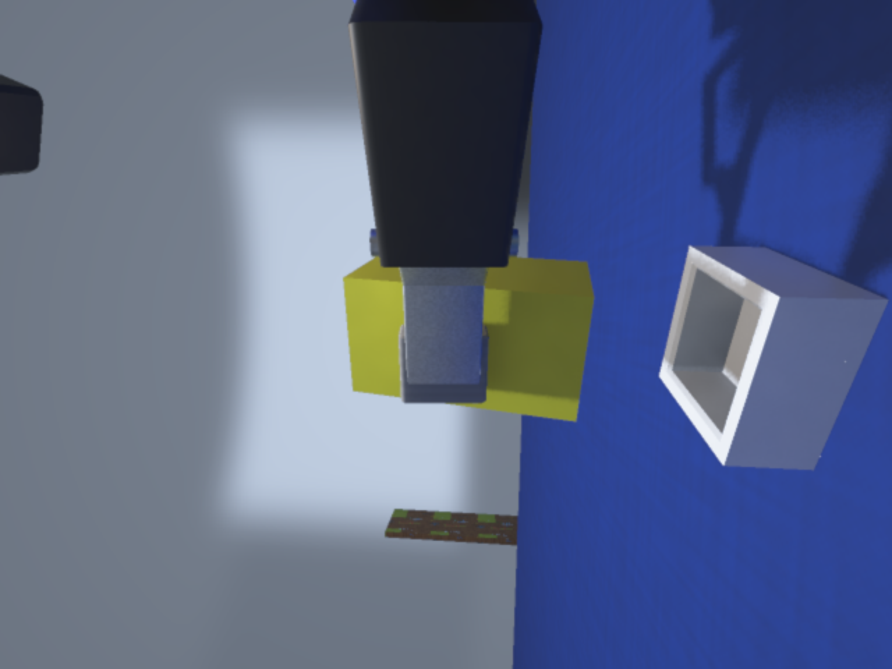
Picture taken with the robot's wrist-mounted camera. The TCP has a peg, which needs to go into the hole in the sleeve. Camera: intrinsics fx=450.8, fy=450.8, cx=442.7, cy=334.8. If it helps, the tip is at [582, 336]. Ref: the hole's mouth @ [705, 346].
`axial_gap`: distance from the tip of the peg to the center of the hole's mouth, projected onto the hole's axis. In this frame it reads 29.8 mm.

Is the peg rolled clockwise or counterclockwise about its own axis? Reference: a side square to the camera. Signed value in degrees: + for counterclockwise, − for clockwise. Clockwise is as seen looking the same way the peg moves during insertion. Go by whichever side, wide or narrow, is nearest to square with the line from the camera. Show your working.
Across its tip, its midline runs from [574, 389] to [590, 277]
Square to the camera, that would run from [575, 396] to [588, 275]
So it's rolled about 23° clockwise
Final answer: -23
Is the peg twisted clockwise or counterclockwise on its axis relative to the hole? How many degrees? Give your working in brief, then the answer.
Across its tip, its midline runs from [574, 389] to [590, 277]
Matched to the hole, that would run from [574, 388] to [590, 277]
So it's rolled about 1° counterclockwise
Final answer: Counterclockwise, 1°
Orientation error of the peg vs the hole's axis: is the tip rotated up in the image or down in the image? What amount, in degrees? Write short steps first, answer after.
Tip at [582, 336]
50 mm back along its center line: [391, 317]
If it were straight, that would be at [382, 330]
The difference has a component of 13.1 px up in the image
At about 3.79 px/mm, that's 13.1 / 3.79 = 3.5 mm
Its back end leans asin(3.5 / 50) = 4° that way, so its tip points down in the image
Final answer: Down, 4°
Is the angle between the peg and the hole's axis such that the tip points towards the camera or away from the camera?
Towards
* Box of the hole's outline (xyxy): [668, 267, 758, 435]
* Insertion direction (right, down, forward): [1.00, 0.03, -0.07]
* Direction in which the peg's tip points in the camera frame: [0.97, 0.10, -0.21]
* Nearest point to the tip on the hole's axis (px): [581, 342]
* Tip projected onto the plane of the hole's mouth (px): [706, 340]
